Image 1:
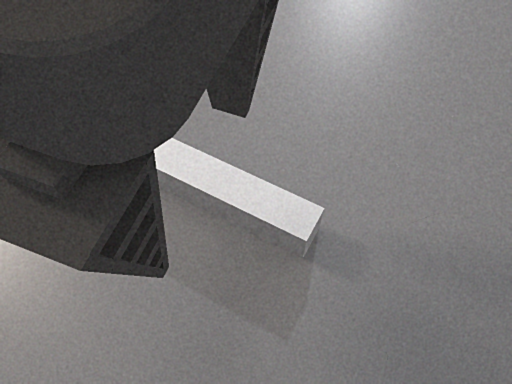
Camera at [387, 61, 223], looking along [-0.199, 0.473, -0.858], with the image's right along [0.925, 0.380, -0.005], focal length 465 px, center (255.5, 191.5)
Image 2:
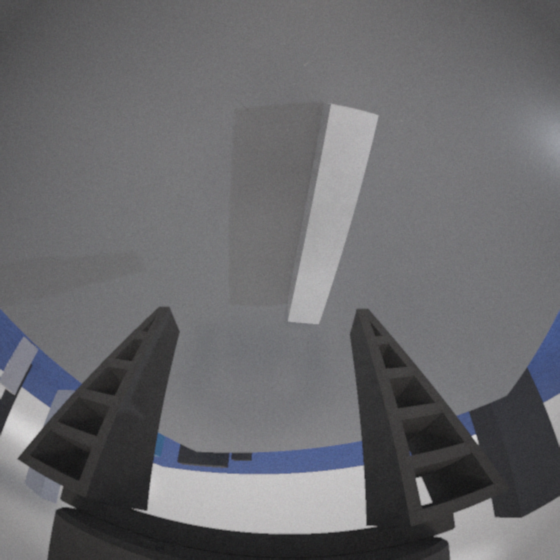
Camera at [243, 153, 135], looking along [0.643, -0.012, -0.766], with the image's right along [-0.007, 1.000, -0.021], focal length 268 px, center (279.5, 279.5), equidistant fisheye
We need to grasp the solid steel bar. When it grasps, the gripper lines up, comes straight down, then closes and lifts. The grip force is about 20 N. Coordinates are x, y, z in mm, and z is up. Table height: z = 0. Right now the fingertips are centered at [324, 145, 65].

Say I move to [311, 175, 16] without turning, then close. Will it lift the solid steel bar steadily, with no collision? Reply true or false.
true
